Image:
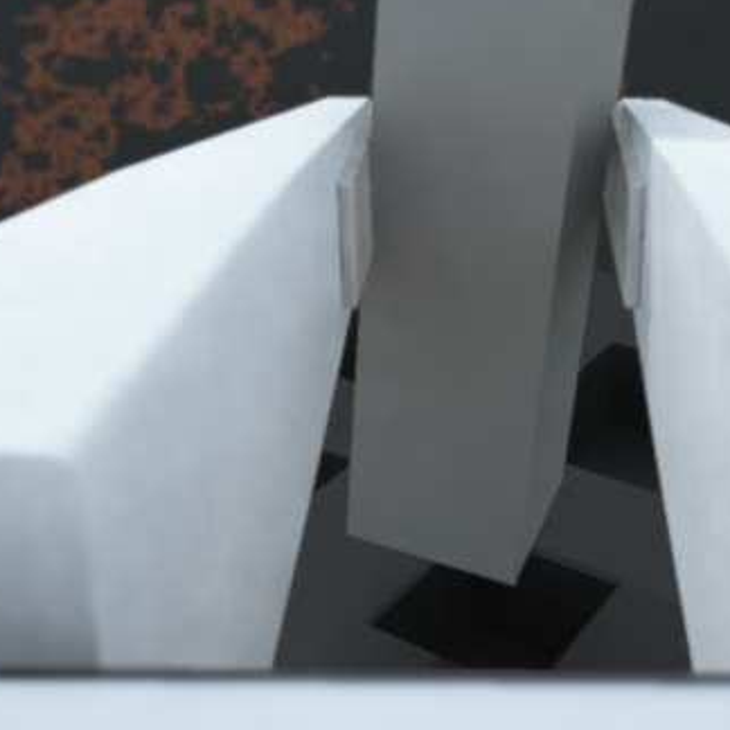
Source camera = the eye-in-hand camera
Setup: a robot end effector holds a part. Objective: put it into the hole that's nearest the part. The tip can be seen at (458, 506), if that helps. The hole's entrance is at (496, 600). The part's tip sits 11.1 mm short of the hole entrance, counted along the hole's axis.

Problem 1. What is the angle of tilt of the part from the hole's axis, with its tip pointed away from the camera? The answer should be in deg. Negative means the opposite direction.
4
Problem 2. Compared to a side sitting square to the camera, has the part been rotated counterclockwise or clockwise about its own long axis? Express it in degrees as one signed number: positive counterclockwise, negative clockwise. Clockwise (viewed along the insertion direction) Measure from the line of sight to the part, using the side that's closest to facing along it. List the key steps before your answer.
Across its tip, its midline runs from (381, 483) to (539, 529)
Square to the camera, that would run from (375, 497) to (542, 515)
So it's rolled about 16° clockwise
So: -16
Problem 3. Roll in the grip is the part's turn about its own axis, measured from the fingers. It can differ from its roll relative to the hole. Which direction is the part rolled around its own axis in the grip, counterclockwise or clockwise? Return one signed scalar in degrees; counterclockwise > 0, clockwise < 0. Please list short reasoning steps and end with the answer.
Across its tip, its midline runs from (381, 483) to (539, 529)
Square in the fingers, that would run from (374, 499) to (542, 513)
So it's rolled about 18° clockwise
So: -18
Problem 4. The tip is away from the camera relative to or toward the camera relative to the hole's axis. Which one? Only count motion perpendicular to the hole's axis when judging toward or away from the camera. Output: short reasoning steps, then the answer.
Tip at (458, 506), hole at (496, 600)
Gap along the axis ≈ 11.1 mm
Pushed straight in, it lands at (461, 585)
Its miss has a component of 15.7 px away from the camera
Scale that way ≈ 5.57 px/mm
Offset = 15.7 / 5.57 = 2.8 mm
So: away
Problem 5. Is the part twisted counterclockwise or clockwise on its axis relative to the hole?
counterclockwise
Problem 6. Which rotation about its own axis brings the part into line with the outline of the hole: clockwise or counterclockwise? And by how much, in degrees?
clockwise, 14°
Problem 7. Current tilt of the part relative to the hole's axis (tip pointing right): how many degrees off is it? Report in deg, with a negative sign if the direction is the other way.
-6
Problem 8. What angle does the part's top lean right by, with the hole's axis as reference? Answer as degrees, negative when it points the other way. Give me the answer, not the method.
6
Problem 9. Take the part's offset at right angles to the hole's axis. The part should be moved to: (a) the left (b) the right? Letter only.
b
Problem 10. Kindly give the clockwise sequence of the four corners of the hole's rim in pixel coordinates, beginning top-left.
(369, 621), (470, 525), (617, 580), (528, 690)
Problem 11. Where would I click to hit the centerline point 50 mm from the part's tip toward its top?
(501, 100)
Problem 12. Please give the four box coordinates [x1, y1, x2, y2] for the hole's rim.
[369, 525, 617, 690]
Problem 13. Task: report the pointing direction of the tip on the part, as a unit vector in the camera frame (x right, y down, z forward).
[-0.10, 0.91, 0.41]
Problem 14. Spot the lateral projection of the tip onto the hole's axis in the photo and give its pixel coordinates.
(495, 520)
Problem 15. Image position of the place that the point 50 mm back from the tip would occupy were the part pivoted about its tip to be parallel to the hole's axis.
(447, 88)
